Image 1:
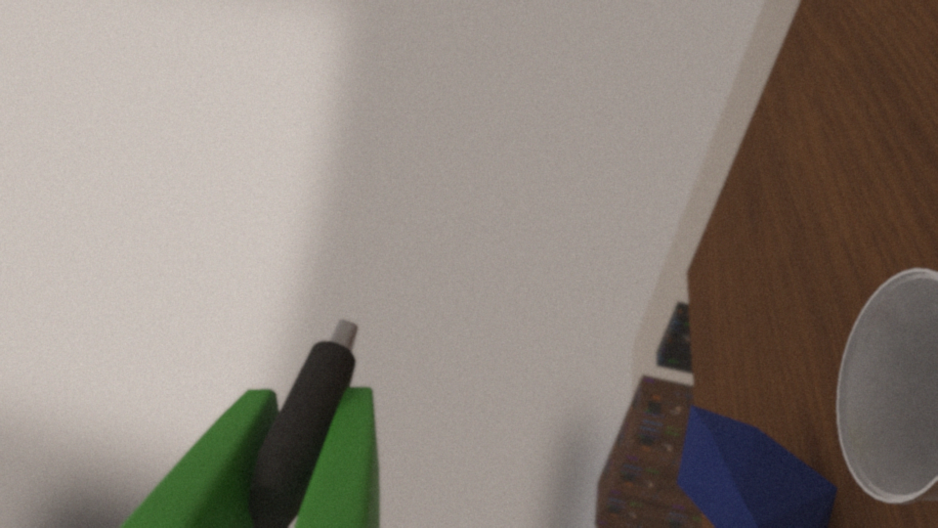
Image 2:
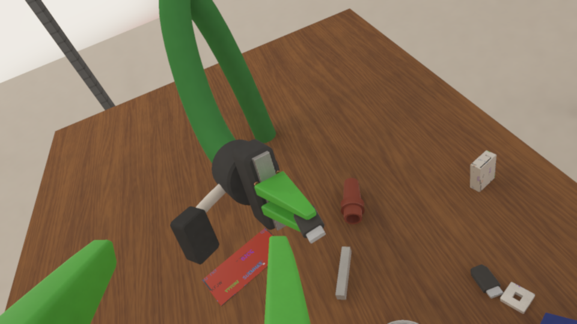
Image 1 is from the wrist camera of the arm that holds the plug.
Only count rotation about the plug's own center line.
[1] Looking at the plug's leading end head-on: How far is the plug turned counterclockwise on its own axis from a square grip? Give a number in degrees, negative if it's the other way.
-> 16.2
